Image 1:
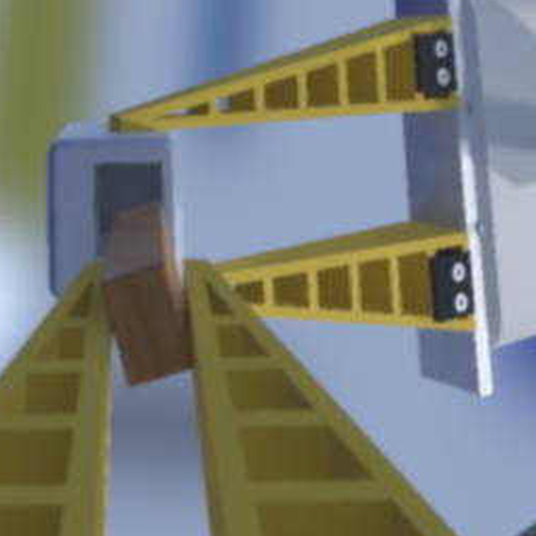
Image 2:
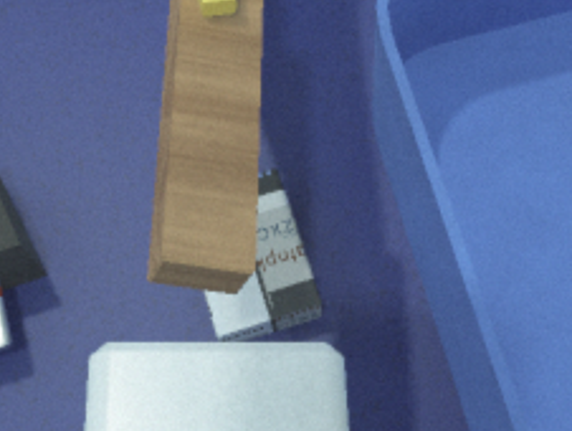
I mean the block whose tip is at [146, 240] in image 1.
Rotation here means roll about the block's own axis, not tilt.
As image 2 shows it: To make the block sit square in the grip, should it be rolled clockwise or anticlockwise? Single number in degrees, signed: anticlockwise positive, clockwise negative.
15
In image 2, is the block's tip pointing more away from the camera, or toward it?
toward
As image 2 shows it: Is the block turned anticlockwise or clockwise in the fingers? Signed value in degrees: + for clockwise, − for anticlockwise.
15
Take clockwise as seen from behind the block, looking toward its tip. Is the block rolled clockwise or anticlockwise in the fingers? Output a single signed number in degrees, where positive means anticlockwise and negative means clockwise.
15
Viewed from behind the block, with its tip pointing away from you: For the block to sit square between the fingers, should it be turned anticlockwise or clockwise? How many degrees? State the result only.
15 degrees clockwise
